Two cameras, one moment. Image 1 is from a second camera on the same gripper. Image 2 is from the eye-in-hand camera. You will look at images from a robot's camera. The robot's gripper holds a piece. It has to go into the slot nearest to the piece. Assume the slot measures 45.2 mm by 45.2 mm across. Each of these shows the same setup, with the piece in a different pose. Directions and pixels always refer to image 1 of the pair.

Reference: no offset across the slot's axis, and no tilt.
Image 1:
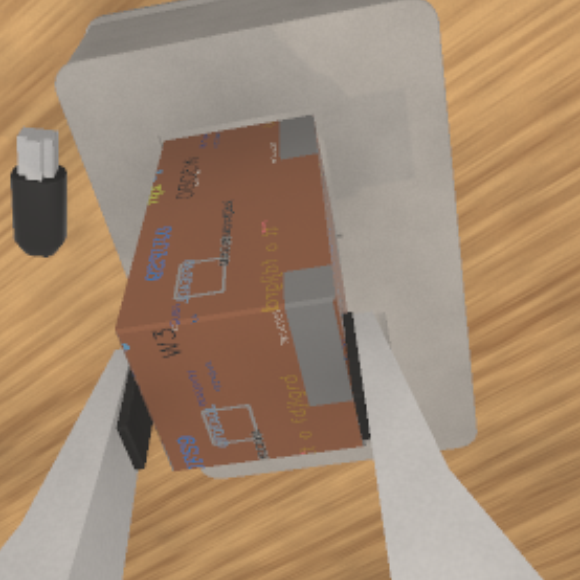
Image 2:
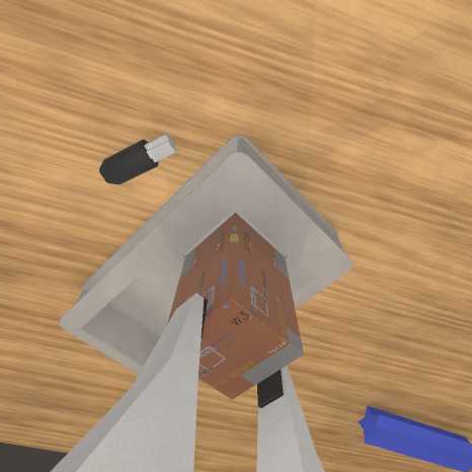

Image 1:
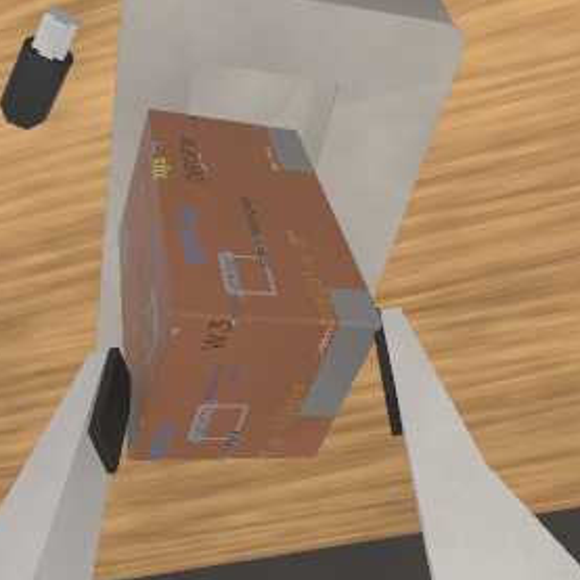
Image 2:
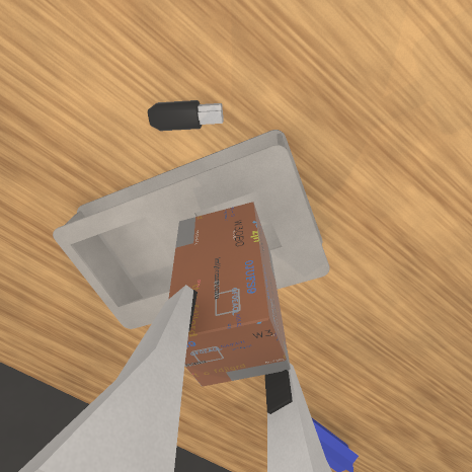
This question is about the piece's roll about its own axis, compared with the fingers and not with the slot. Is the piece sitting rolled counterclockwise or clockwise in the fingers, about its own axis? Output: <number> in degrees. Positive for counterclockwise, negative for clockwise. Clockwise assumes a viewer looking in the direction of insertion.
-29

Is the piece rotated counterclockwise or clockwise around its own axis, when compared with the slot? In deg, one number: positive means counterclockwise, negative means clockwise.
-7
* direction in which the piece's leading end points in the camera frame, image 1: [-0.21, -0.51, 0.83]

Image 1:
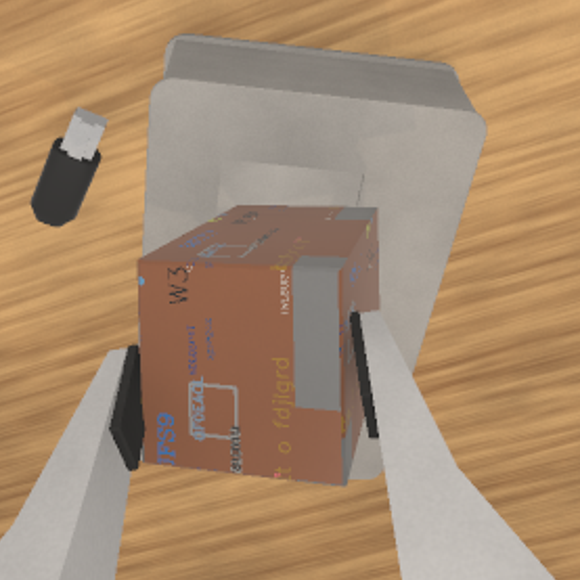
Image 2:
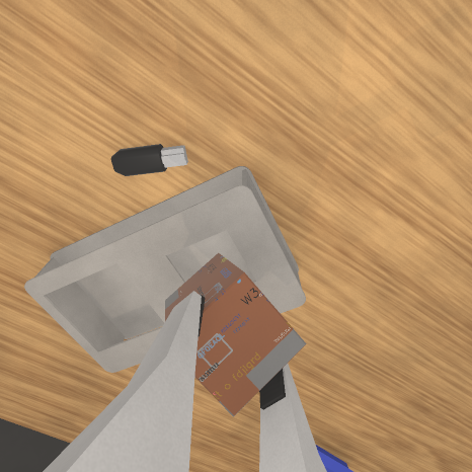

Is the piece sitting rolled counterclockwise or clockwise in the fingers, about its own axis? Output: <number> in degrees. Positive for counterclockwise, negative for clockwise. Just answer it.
-9

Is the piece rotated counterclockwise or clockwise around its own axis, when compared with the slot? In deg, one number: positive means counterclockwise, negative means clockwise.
12
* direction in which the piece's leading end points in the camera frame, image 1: [0.25, -0.03, 0.97]

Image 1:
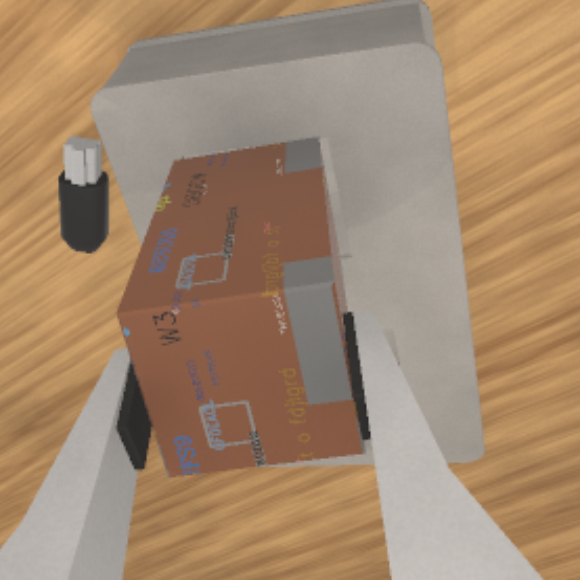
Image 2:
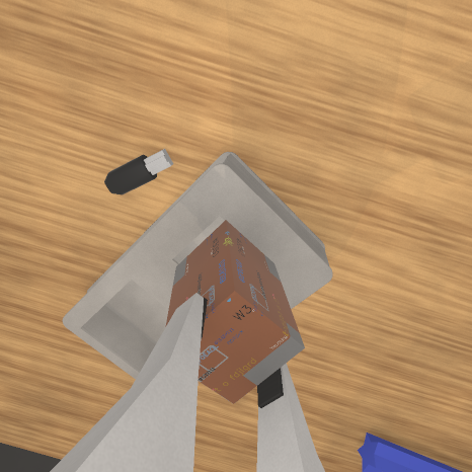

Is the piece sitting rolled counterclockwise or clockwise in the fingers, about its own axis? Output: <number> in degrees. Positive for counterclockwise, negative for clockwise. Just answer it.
0

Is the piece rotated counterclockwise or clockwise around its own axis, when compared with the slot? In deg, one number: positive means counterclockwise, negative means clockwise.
-1
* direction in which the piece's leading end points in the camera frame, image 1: [0.03, -0.35, 0.94]

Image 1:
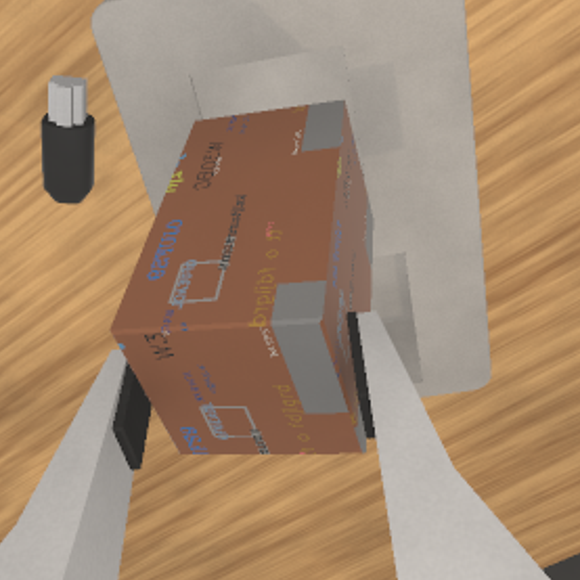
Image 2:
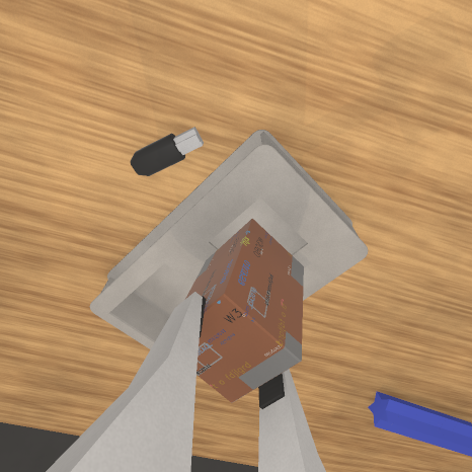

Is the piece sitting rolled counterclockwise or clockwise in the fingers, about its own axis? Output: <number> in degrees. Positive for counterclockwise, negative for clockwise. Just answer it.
4

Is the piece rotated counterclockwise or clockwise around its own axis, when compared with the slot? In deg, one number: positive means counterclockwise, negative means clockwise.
3
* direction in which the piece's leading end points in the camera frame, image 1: [0.15, -0.56, 0.82]
